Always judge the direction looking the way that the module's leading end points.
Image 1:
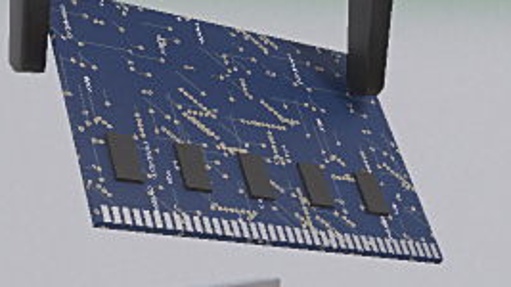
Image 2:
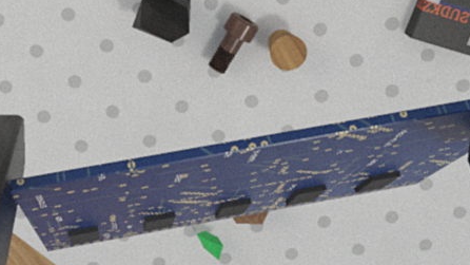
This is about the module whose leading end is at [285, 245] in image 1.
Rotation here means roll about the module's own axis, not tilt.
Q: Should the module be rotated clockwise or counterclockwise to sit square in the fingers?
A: Clockwise
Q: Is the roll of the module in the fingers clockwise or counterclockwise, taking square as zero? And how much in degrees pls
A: 10° counterclockwise
